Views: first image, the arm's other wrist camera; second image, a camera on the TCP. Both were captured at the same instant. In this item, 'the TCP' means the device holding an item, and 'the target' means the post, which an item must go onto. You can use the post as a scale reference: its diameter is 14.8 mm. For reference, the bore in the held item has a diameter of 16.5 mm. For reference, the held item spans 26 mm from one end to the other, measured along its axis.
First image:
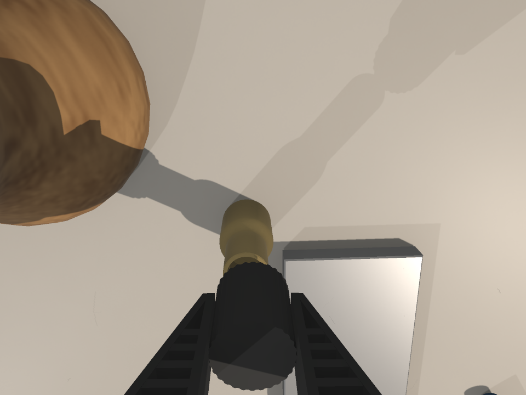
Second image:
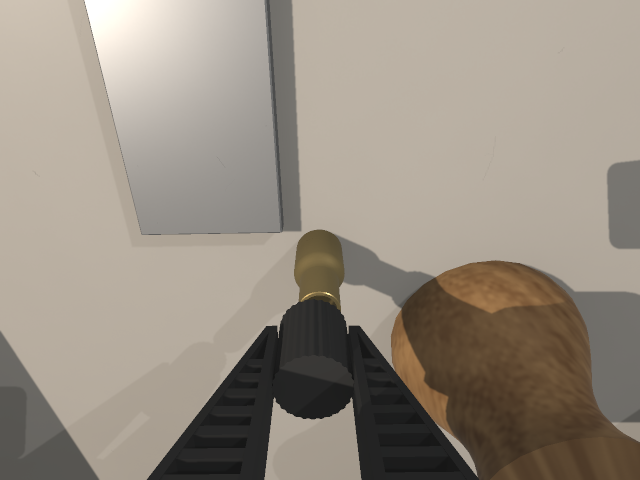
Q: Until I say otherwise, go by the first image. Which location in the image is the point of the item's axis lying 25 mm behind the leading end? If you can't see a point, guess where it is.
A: (252, 354)

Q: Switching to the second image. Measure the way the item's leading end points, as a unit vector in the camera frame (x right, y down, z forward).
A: [-0.02, -0.38, 0.92]

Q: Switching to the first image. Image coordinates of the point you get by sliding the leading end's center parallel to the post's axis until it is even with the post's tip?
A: (252, 275)

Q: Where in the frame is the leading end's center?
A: (252, 292)

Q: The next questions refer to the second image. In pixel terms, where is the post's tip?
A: (319, 310)

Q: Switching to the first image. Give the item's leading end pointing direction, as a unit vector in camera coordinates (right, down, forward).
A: [-0.02, -0.38, 0.92]

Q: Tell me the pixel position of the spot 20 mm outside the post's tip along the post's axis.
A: (245, 310)

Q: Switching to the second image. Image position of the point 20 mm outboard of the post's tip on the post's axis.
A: (319, 351)

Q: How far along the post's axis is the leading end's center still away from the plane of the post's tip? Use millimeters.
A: 10.1 mm

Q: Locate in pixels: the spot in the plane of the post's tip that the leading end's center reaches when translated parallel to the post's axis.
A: (313, 308)

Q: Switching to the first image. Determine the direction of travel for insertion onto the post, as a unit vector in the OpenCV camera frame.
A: [-0.03, -0.32, 0.95]

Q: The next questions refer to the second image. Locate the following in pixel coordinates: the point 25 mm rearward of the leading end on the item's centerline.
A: (313, 386)

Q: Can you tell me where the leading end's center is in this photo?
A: (313, 327)

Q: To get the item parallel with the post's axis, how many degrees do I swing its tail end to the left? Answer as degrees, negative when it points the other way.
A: 1

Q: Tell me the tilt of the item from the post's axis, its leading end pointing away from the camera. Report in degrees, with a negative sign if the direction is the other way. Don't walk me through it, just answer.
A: 4

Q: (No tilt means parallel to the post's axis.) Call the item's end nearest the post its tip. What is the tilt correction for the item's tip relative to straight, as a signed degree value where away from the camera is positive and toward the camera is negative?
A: -4°

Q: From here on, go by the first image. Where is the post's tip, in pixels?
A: (246, 273)

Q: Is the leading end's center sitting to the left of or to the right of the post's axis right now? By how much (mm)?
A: Right, 2.0 mm
